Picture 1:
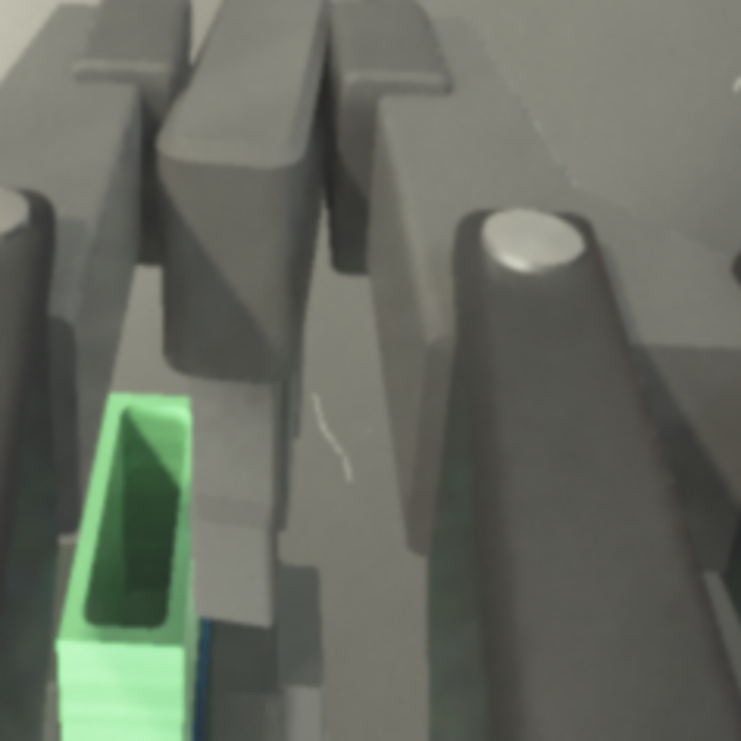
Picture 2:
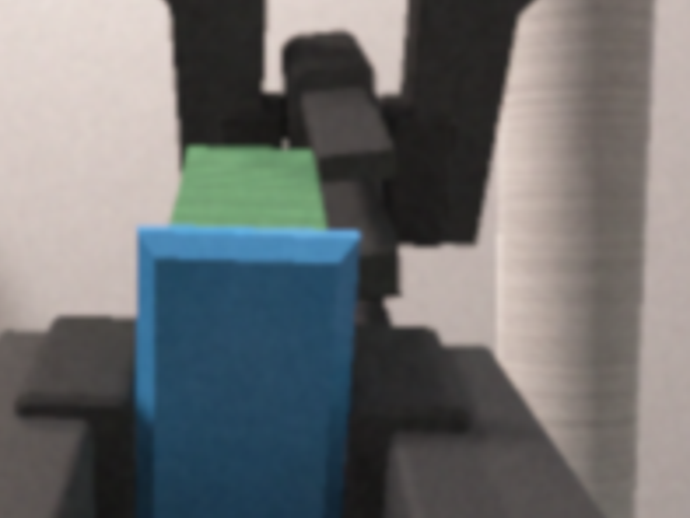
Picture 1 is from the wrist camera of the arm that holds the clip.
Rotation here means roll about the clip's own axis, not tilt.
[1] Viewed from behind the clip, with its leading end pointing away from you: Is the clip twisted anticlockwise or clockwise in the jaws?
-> clockwise
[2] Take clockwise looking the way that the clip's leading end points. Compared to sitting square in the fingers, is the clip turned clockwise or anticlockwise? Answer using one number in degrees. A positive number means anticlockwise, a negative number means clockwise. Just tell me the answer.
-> -7
